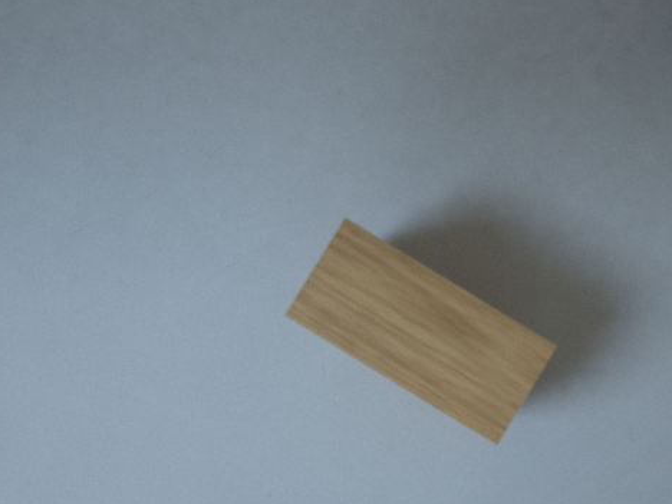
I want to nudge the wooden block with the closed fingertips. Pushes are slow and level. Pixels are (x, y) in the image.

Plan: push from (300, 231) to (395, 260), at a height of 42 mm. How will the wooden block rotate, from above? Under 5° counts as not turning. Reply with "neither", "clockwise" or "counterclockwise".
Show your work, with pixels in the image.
In the image, it goes mostly right.
The center of mass is at (420, 333).
The push's line passes above the center of mass.
Pushing right, above the center of mass, turns it clockwise.
Answer: clockwise
